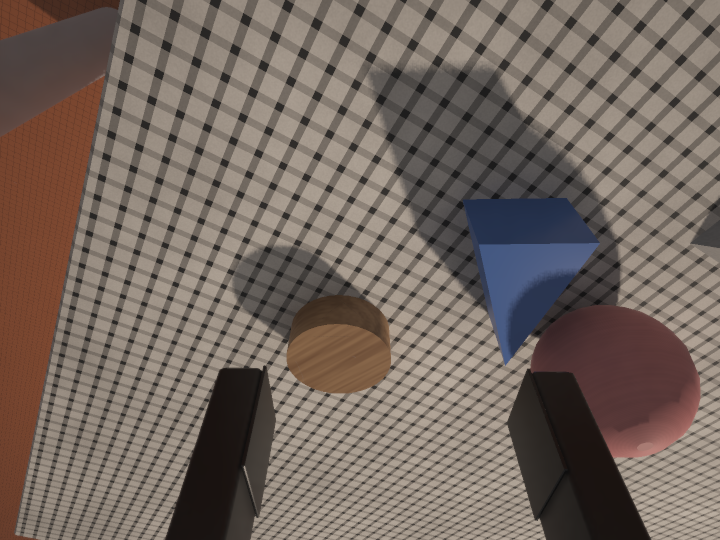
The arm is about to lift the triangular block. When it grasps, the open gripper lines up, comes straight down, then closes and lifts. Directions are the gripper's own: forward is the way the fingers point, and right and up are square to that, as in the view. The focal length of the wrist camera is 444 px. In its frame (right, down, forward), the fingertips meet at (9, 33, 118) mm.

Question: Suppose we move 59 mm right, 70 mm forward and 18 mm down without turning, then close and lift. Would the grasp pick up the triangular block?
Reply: Yes

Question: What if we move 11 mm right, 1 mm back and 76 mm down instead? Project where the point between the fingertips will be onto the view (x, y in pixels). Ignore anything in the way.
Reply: (412, 524)

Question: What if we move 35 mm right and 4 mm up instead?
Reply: (530, 388)

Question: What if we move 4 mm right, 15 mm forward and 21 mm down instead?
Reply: (399, 394)

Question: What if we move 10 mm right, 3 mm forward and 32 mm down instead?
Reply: (419, 451)
